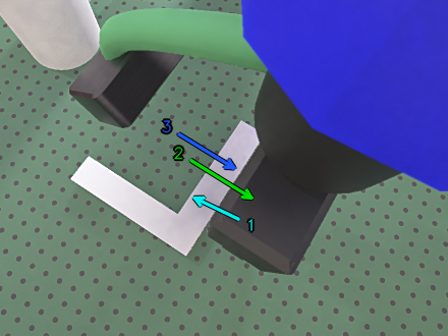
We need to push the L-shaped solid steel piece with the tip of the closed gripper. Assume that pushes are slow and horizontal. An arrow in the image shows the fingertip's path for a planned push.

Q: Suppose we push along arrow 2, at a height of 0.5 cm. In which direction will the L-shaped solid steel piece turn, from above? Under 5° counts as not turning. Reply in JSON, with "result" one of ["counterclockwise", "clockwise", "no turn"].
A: {"result": "clockwise"}

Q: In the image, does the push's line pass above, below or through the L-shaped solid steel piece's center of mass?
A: Above it

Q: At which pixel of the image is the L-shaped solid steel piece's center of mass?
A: (177, 191)

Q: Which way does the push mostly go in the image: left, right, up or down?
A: right

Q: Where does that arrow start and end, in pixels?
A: From (191, 160) to (251, 197)
